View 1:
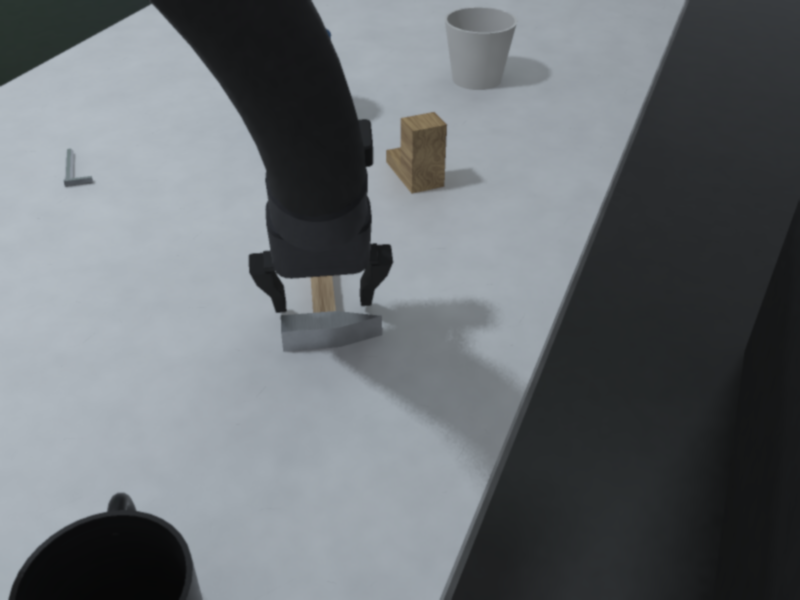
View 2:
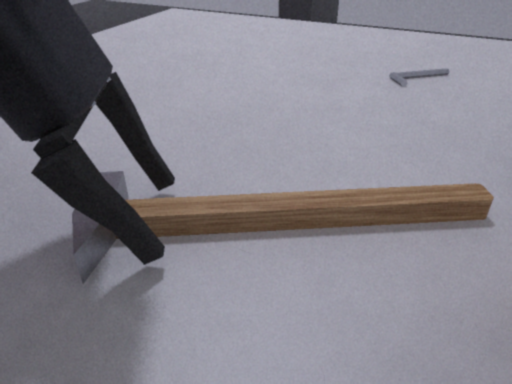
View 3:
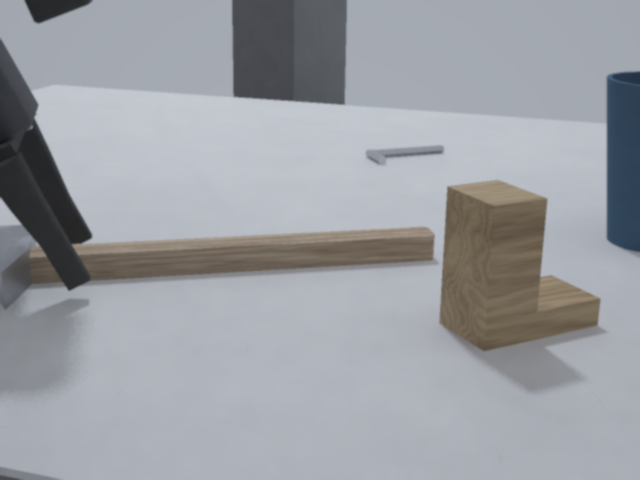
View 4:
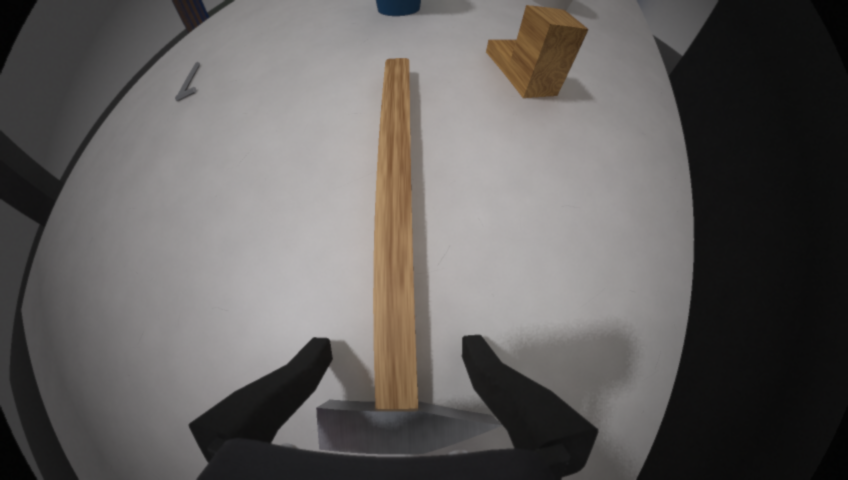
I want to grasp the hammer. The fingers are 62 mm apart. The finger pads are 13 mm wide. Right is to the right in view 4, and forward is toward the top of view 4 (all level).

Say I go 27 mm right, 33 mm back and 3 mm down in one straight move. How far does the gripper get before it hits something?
About 18 mm
